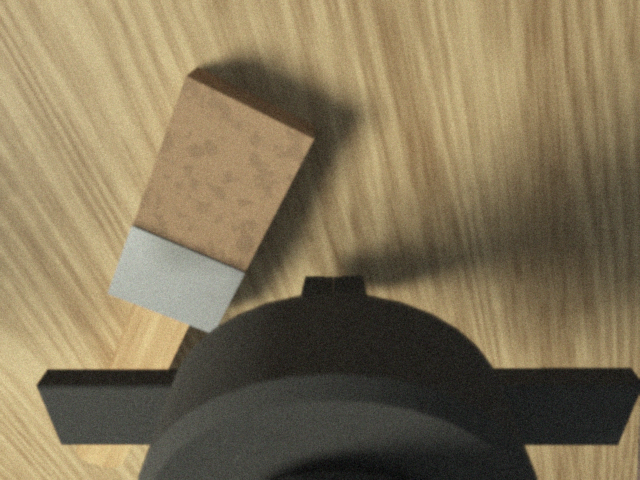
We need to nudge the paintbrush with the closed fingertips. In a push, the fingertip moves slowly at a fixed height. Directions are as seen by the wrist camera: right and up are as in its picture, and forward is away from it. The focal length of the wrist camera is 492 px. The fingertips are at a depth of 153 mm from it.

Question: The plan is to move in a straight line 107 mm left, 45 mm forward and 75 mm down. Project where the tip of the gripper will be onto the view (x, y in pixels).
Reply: (63, 465)

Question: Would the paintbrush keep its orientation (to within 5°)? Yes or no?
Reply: No

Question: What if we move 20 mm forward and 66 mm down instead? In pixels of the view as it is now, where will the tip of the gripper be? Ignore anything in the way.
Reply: (332, 473)
